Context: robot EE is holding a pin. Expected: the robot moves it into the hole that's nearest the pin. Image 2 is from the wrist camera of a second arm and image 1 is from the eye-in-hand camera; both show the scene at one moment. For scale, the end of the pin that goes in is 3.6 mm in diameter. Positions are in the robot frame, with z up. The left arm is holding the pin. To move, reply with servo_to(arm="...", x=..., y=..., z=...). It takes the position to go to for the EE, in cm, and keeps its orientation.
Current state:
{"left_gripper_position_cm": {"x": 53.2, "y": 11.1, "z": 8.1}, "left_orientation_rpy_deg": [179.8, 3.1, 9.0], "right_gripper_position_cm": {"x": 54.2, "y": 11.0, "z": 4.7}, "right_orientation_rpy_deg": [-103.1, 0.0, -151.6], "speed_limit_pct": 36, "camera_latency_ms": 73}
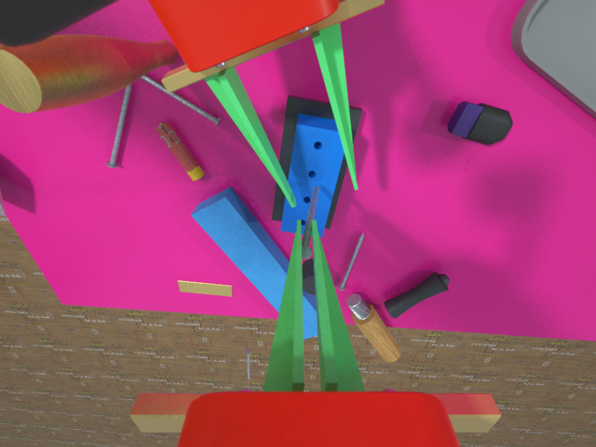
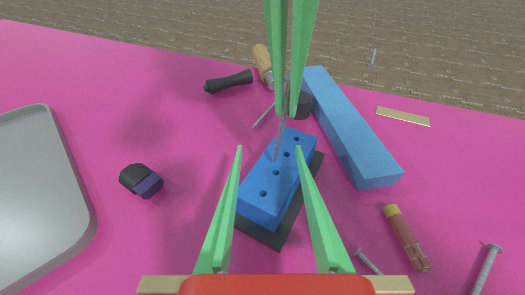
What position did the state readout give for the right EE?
{"x": 54.2, "y": 11.0, "z": 4.7}
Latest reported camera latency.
73 ms
